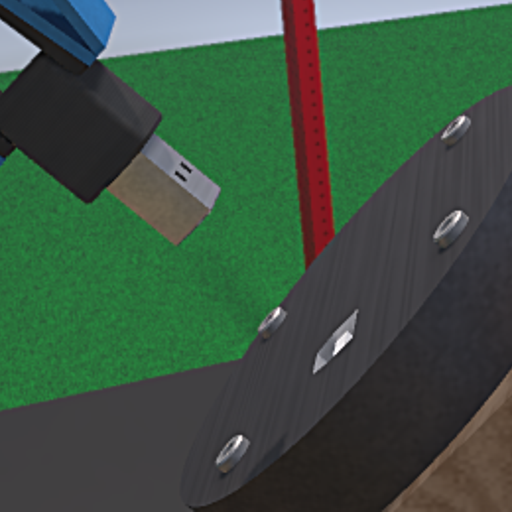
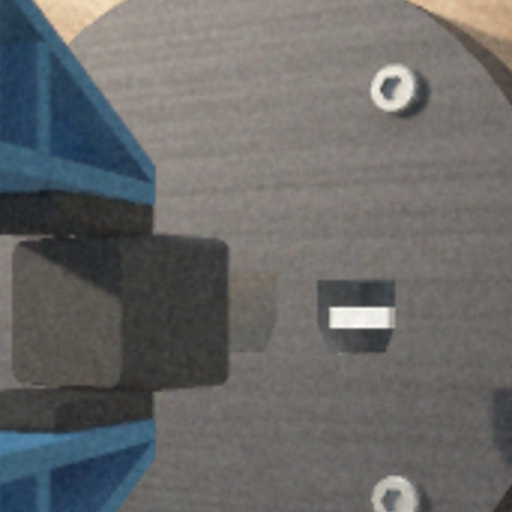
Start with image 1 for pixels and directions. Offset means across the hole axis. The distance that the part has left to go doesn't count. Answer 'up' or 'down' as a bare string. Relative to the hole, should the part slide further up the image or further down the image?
down
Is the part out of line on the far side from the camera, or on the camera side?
On the far side from the camera, 1.3 mm.
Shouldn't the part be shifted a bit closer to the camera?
Yes
